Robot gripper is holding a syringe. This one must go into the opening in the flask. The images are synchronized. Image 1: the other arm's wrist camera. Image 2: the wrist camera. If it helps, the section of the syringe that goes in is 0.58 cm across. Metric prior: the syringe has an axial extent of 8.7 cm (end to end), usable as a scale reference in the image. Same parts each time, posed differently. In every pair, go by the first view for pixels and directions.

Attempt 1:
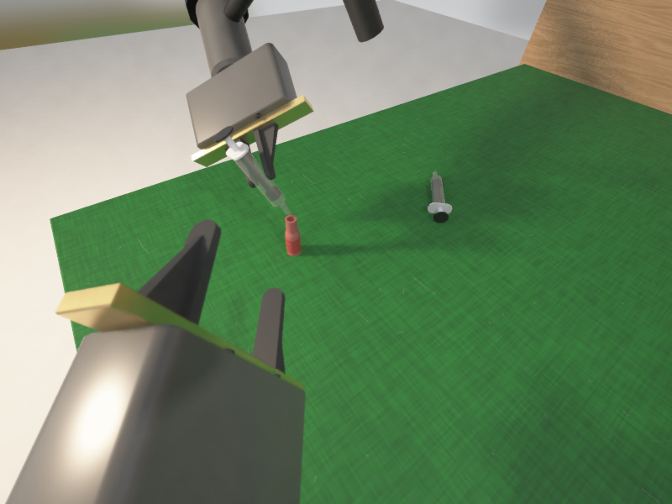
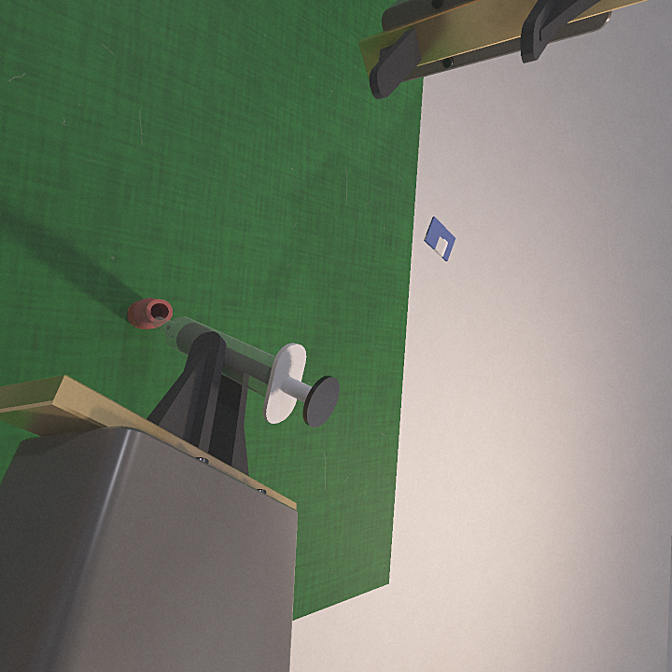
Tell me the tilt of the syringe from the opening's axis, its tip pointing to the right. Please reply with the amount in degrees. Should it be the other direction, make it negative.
28
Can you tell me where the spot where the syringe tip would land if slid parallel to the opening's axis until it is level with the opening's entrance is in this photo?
[289, 215]
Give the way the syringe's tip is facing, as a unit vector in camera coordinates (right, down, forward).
[0.44, 0.57, 0.70]

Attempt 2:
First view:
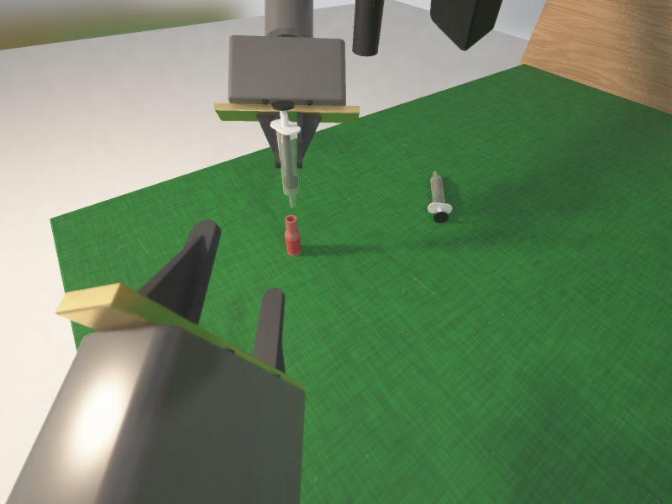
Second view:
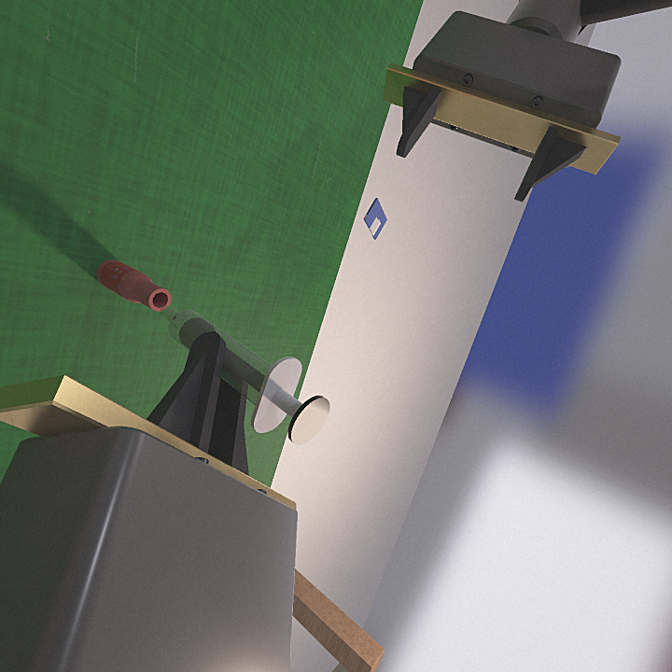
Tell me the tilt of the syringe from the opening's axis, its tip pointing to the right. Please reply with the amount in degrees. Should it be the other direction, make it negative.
0
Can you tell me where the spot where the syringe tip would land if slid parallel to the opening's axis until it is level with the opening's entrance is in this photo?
[294, 216]
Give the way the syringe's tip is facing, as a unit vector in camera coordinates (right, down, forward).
[-0.02, 0.72, 0.70]

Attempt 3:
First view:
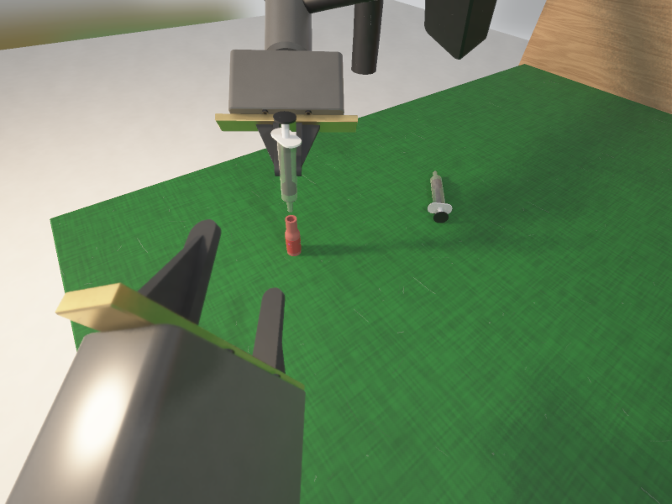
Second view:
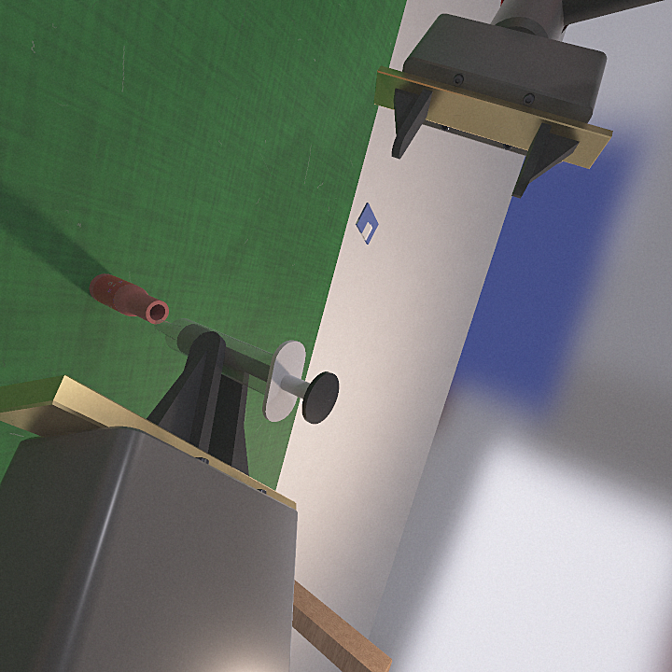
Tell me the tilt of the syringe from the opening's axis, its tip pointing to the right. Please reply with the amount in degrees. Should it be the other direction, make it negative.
-2
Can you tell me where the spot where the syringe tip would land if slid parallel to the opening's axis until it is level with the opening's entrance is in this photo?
[291, 215]
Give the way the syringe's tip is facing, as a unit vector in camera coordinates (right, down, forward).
[-0.07, 0.64, 0.76]
